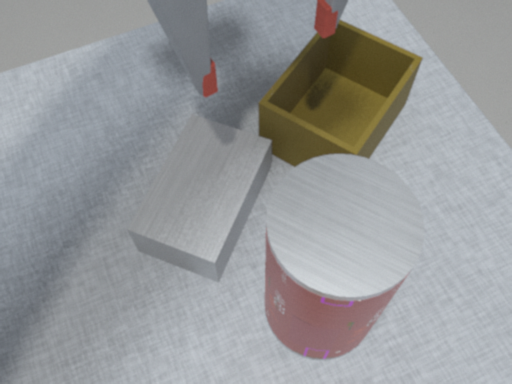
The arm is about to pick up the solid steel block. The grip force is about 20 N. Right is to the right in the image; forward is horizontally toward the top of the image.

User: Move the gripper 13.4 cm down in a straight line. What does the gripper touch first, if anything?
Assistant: The tray
